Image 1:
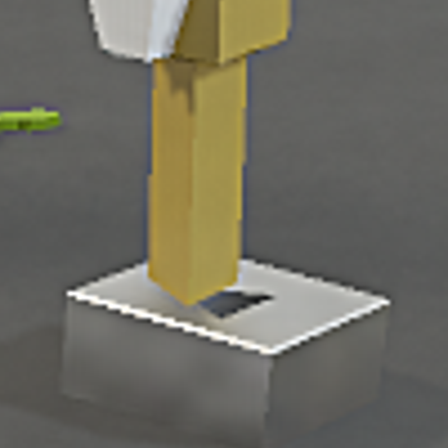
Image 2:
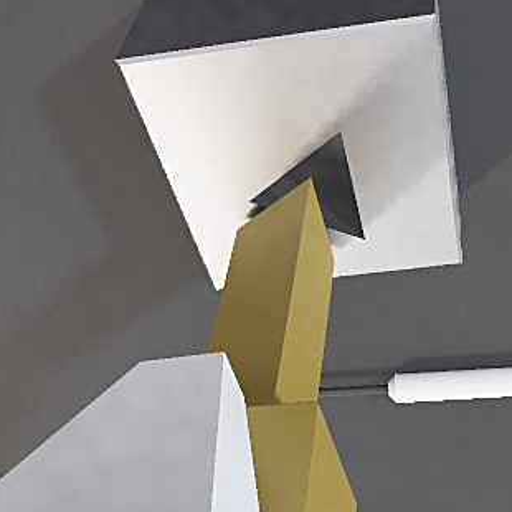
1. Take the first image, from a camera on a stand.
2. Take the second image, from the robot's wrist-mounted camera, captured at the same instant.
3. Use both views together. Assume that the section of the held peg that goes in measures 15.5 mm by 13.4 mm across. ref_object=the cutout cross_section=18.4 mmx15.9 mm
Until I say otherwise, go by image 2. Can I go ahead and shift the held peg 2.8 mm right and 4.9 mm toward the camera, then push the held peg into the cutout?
Not yet. Swing the held peg's tail end 3.4° toward the camera, pivoting on its tip. Then make that move, and push it straight in.
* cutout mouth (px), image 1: [223, 300]
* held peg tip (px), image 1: [191, 289]
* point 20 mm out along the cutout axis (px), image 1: [234, 187]
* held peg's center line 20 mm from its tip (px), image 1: [195, 176]
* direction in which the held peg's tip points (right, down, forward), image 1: [0.00, 0.89, 0.45]
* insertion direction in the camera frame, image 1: [-0.06, 0.90, 0.43]
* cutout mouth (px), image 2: [318, 193]
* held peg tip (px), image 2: [294, 223]
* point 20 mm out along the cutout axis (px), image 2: [307, 281]
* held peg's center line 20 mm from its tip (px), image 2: [277, 320]
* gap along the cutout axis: 1.7 mm
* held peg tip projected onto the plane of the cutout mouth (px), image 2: [295, 217]
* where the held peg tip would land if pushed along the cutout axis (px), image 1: [190, 298]
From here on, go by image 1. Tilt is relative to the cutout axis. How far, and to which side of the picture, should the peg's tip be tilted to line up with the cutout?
3.2° to the left
